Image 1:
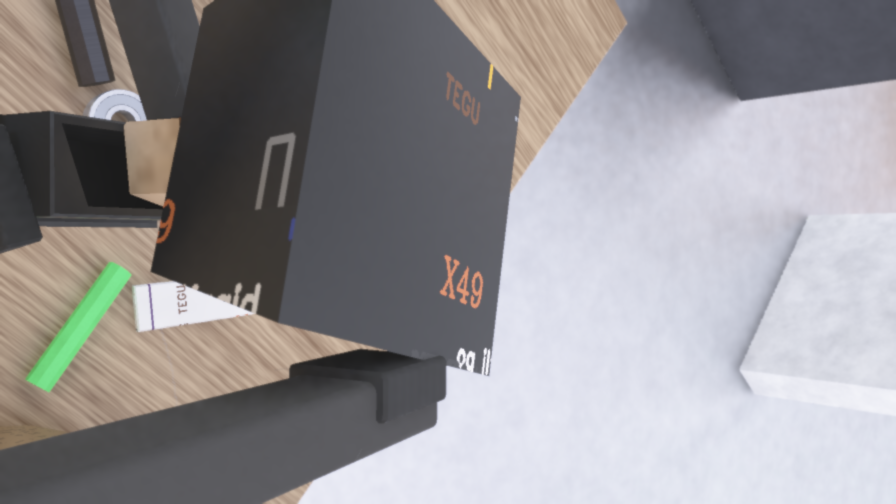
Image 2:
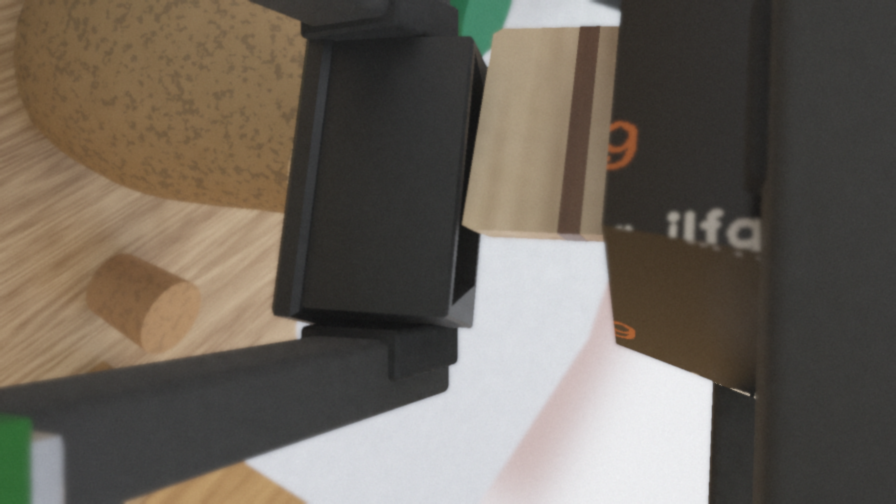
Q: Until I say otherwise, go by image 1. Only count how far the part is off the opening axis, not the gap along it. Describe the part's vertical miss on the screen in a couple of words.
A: Too far down

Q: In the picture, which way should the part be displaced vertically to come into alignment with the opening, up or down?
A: Up

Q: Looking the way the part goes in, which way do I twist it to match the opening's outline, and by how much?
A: Counterclockwise, 14°

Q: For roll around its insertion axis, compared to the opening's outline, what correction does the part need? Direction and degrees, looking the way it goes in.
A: Counterclockwise 14°

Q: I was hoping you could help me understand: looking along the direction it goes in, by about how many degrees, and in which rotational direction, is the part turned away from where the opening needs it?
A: 14° clockwise

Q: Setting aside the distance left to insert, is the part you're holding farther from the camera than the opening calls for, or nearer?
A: Farther
